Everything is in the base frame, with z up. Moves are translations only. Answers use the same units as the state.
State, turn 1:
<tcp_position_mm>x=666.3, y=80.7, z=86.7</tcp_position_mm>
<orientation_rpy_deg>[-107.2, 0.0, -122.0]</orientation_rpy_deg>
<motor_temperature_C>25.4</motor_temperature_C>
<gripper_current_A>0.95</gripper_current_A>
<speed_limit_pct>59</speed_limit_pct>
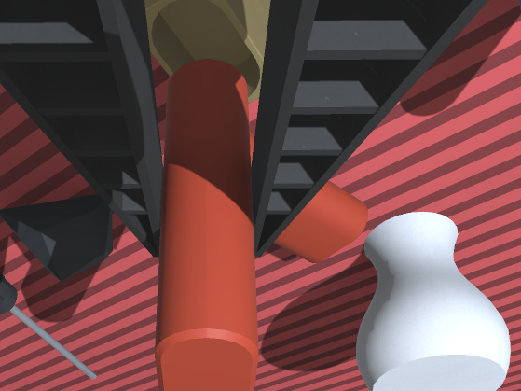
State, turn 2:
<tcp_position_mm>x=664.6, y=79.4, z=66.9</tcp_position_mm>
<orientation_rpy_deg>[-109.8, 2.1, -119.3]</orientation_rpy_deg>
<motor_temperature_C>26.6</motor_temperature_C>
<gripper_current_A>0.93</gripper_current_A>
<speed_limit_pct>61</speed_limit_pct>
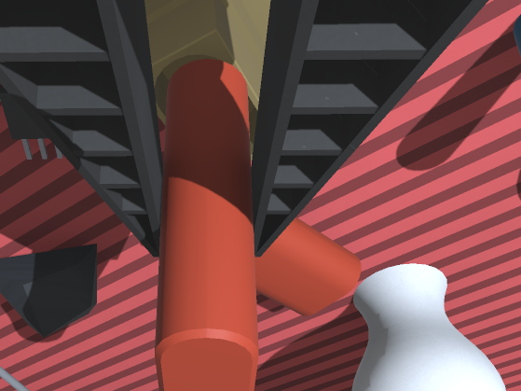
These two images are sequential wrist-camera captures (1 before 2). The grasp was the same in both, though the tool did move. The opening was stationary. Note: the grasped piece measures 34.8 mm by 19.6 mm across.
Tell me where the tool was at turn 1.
x=666.3, y=80.7, z=86.7
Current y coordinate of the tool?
79.4
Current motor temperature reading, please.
26.6 C
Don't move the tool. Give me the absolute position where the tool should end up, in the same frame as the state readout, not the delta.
x=664.6, y=79.4, z=66.9
